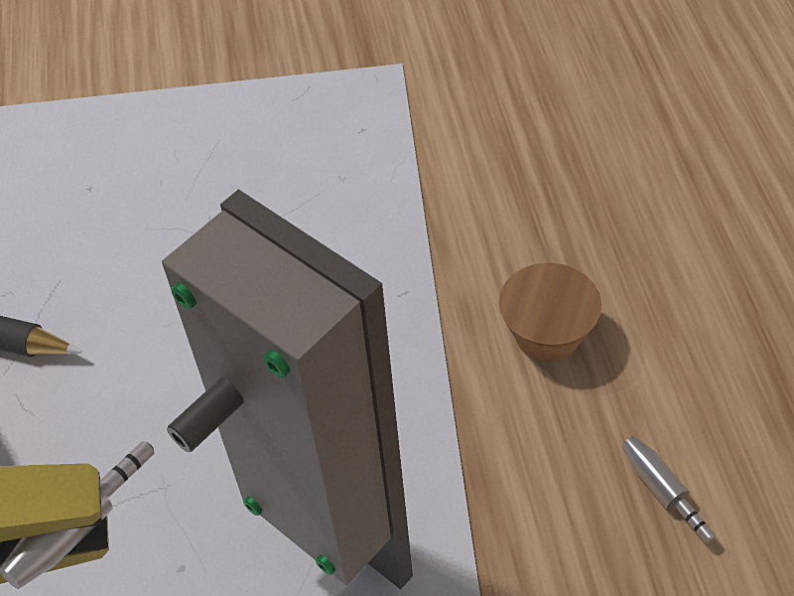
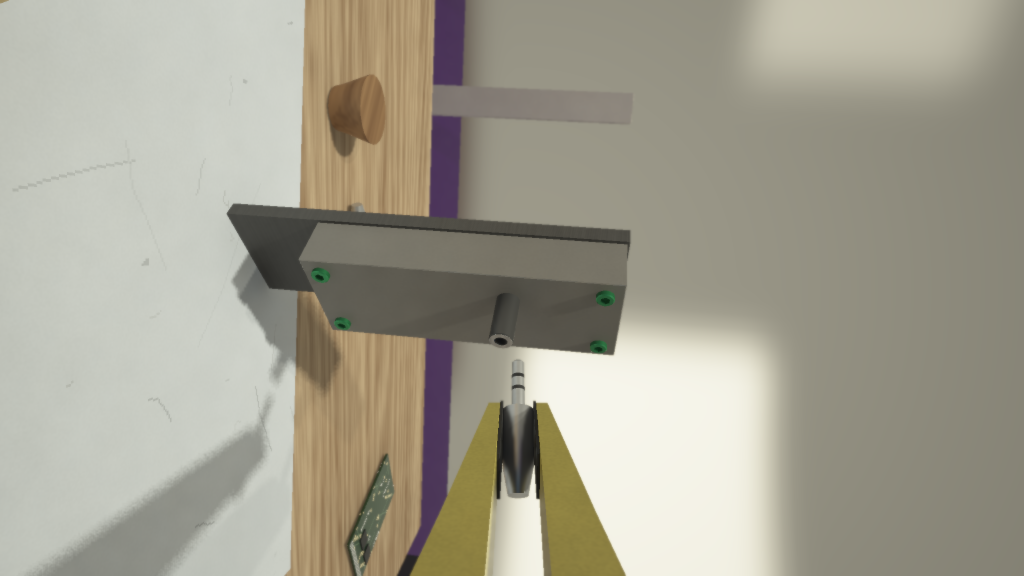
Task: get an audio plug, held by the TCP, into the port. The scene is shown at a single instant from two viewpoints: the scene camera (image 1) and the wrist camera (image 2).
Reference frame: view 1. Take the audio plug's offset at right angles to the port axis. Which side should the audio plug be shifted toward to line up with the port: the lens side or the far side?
the far side

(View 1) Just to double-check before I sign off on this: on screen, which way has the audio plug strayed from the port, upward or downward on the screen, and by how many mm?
Upward, 3.0 mm

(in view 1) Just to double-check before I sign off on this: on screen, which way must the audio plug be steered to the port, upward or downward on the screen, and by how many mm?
Downward, 3.0 mm

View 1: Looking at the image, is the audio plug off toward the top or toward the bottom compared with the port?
It's off toward the top of the image.

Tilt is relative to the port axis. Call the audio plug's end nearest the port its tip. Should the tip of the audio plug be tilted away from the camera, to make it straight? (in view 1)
No

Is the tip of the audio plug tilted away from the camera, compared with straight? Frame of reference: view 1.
Yes
